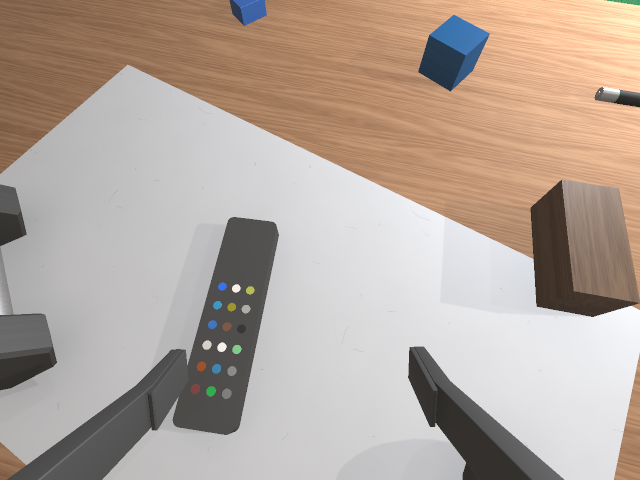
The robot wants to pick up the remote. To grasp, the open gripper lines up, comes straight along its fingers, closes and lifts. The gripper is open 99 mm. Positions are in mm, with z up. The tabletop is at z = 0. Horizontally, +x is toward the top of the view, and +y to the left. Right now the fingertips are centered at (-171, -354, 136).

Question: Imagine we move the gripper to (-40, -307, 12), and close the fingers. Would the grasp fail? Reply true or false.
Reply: false
